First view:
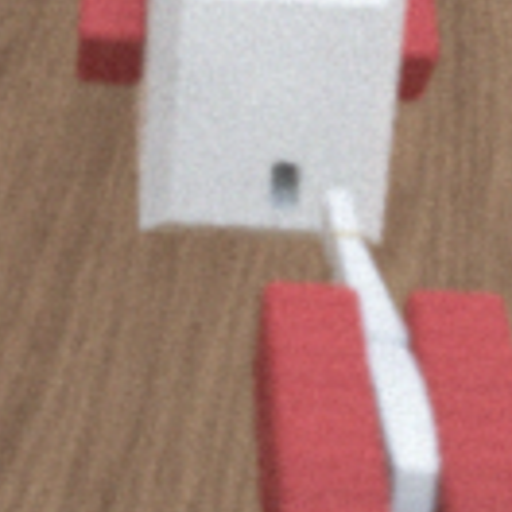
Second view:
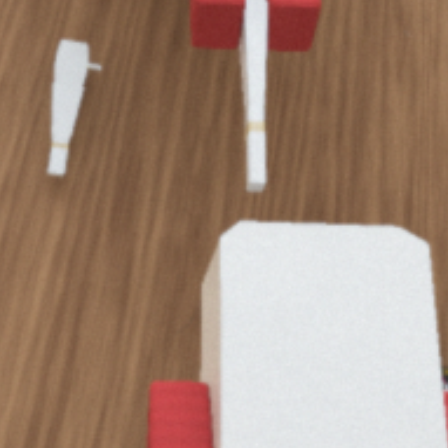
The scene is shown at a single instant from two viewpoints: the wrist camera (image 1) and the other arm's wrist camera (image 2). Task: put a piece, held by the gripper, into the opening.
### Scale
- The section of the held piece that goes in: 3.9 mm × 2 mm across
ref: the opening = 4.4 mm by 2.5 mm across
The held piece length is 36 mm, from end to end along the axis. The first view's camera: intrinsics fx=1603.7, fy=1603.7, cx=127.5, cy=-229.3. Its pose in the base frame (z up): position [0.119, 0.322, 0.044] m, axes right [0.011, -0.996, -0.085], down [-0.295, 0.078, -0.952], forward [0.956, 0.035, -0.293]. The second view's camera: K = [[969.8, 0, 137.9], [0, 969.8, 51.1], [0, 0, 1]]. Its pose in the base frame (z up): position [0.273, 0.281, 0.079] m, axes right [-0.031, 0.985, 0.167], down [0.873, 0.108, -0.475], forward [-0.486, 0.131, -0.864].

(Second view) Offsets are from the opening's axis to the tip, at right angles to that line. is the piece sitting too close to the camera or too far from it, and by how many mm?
too close to the camera, 2.7 mm
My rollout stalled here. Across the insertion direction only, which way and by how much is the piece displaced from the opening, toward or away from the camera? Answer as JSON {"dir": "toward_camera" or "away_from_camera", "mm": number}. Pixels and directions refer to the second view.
{"dir": "toward_camera", "mm": 2.7}
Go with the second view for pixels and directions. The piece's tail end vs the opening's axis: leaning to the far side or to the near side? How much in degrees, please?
0.0 degrees
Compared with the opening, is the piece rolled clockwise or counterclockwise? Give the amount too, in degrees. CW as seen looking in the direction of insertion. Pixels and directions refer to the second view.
0.0 degrees
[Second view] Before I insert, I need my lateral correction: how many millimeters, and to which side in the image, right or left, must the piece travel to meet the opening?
2.7 mm, right
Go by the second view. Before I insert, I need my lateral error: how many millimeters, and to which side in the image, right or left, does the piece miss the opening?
2.7 mm, left
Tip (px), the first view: (334, 211)
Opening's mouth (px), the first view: (284, 185)
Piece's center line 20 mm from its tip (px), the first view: (371, 357)
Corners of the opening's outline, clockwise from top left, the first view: (271, 161), (301, 162), (297, 210), (267, 208)
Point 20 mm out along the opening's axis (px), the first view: (310, 317)
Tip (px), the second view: (256, 186)
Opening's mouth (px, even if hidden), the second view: (280, 259)
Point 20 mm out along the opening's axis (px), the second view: (275, 103)
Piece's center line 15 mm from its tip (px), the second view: (253, 72)
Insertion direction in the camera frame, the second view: [-0.03, 0.91, -0.42]
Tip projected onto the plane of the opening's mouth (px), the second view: (257, 254)
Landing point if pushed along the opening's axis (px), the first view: (322, 163)
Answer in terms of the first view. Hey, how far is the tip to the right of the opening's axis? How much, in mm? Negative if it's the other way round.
+3.5
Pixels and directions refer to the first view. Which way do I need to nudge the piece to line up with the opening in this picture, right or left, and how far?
Left, 3.5 mm
